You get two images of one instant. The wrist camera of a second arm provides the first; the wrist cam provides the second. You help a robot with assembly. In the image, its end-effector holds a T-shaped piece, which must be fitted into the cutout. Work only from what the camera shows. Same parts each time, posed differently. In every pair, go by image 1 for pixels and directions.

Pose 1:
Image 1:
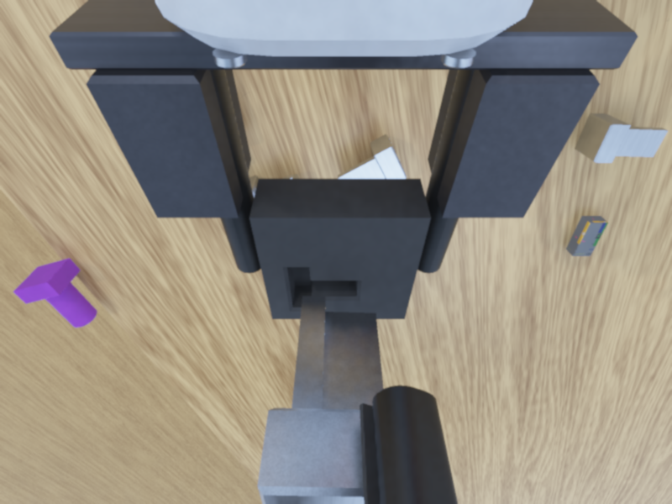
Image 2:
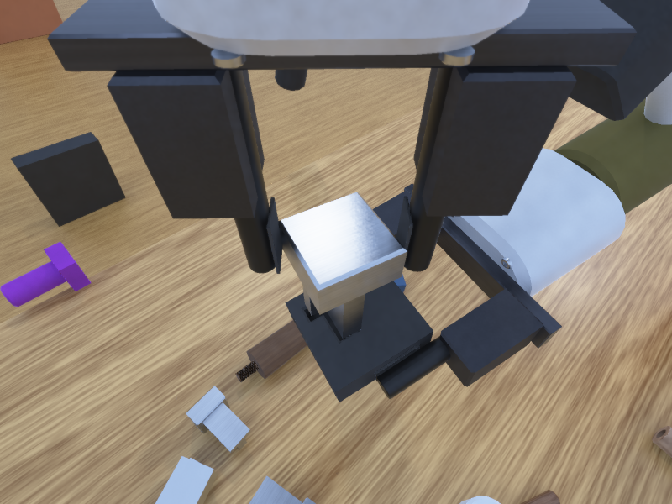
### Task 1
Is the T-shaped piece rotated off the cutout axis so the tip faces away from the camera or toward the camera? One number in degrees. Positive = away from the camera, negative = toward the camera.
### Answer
6.6

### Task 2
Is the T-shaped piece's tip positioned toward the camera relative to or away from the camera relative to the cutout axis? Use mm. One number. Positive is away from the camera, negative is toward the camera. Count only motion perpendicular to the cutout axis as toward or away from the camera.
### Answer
-0.2

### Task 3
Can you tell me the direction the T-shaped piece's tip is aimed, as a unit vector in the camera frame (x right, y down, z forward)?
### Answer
[0.01, -0.65, 0.76]

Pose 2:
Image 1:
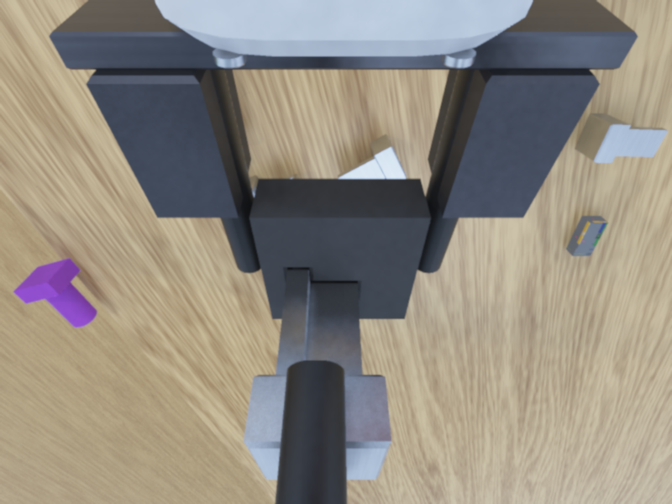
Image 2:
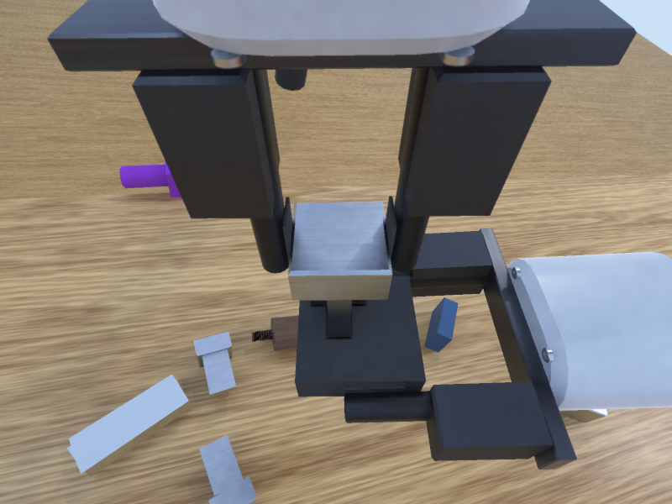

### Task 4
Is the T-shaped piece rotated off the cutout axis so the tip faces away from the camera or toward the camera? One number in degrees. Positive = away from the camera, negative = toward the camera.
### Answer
0.0

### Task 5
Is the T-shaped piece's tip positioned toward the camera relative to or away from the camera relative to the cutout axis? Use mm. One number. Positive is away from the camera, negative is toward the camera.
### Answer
0.0

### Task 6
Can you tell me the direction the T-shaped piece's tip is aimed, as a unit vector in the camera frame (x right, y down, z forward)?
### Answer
[0.00, -0.74, 0.68]

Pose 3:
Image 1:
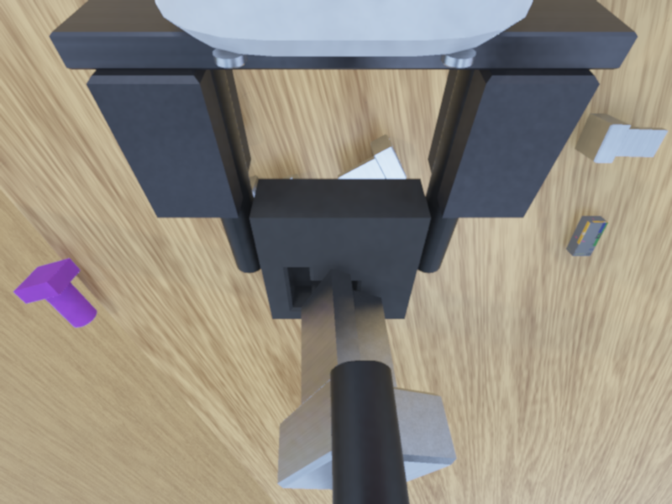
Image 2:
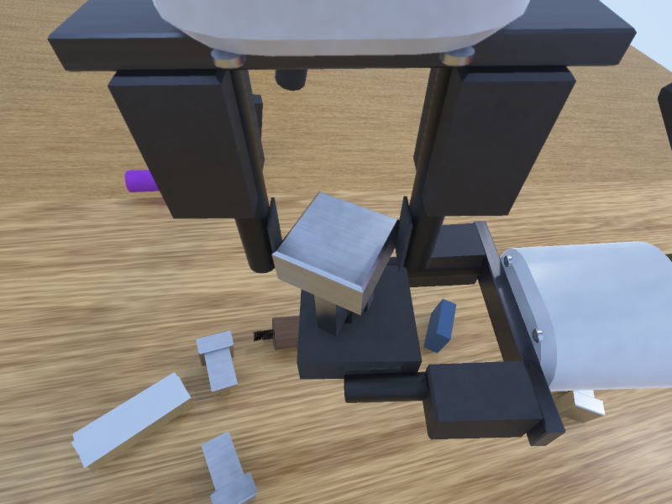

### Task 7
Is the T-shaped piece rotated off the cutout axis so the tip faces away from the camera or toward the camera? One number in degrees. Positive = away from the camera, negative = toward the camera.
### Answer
-0.4

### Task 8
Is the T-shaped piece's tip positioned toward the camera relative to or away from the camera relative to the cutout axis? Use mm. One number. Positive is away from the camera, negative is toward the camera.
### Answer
0.0

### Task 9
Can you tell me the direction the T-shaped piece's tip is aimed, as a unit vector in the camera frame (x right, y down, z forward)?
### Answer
[-0.06, -0.74, 0.67]

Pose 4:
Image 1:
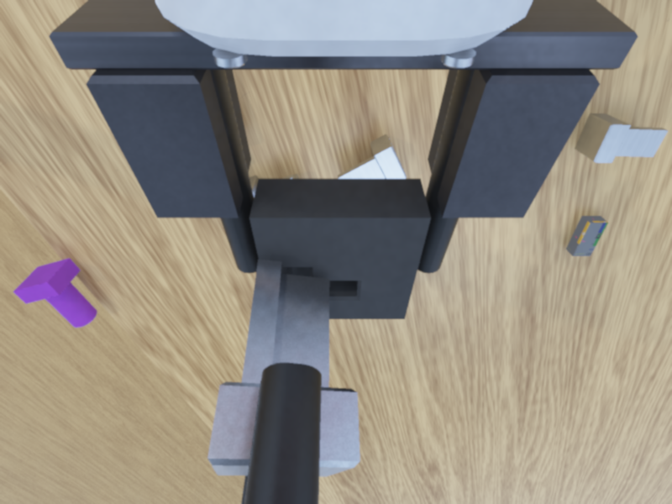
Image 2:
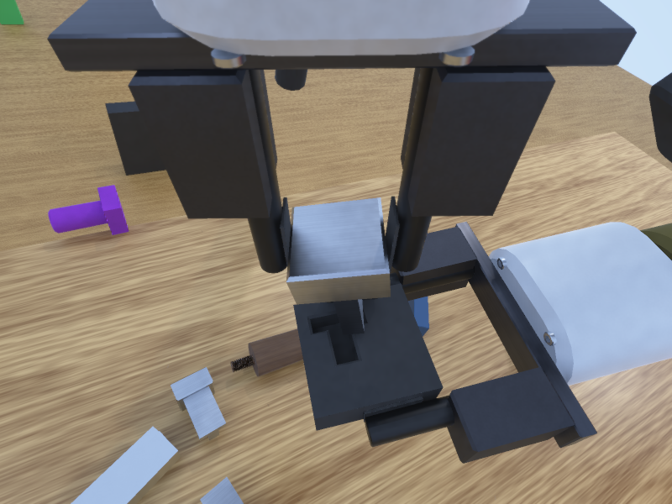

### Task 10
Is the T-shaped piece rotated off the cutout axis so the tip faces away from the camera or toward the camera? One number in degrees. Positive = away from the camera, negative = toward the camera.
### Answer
-8.1

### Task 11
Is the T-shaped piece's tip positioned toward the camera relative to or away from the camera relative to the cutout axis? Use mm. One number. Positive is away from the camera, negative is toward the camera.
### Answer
-6.0

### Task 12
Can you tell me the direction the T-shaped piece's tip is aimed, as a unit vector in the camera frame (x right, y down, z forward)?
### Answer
[0.00, -0.83, 0.56]
